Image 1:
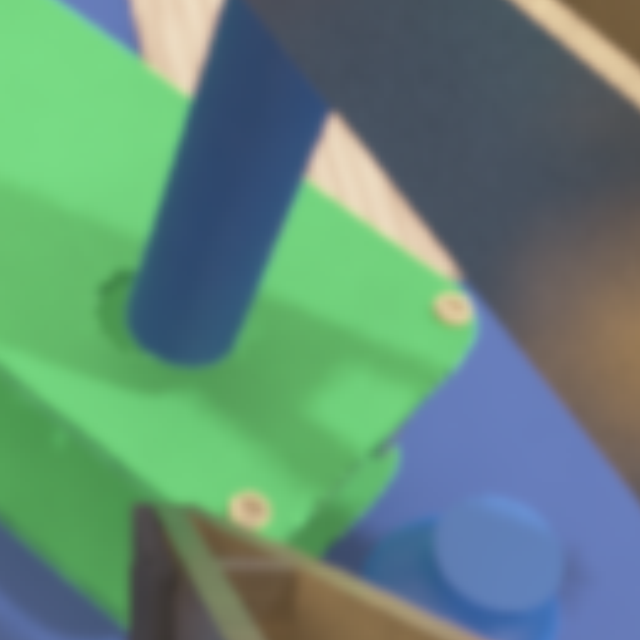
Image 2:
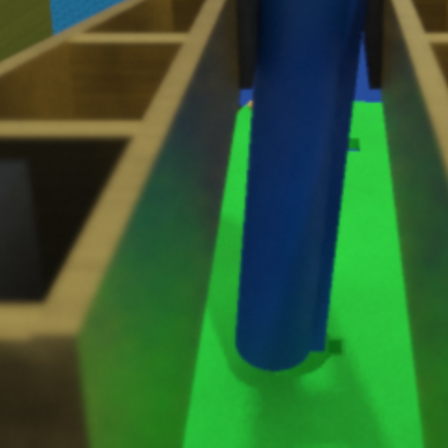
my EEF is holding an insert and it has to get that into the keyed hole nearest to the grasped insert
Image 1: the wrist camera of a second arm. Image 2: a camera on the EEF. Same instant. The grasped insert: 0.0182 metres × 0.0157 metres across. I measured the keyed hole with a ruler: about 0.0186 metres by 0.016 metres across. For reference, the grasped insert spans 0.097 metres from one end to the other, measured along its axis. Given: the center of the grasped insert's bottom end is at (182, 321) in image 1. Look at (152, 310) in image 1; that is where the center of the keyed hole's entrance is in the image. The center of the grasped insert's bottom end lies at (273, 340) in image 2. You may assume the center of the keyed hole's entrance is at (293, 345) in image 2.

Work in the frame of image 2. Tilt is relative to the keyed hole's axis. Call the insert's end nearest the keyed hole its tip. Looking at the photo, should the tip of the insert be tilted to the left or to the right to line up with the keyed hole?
To the right.

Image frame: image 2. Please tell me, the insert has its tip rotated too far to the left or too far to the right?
Too far to the left.

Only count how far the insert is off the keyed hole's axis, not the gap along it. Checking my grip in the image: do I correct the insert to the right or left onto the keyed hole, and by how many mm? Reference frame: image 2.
Right, 4.1 mm

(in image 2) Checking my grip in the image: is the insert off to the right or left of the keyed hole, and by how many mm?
Left, 4.1 mm

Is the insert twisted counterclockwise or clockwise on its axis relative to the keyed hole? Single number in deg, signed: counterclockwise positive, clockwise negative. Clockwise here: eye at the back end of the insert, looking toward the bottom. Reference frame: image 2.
0

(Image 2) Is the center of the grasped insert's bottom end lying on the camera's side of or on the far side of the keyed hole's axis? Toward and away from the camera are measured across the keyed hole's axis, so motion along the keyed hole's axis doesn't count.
camera's side

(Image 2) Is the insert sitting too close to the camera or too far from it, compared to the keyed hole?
Too close
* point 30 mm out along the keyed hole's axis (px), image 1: (193, 158)
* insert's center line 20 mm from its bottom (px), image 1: (220, 215)
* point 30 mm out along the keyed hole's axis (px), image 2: (294, 227)
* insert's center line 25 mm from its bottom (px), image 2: (282, 238)
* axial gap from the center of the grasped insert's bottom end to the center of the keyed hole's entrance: 7.5 mm
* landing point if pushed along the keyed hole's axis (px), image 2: (273, 369)
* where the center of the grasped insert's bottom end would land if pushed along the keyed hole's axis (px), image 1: (172, 354)

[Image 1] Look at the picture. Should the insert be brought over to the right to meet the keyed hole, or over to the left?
left
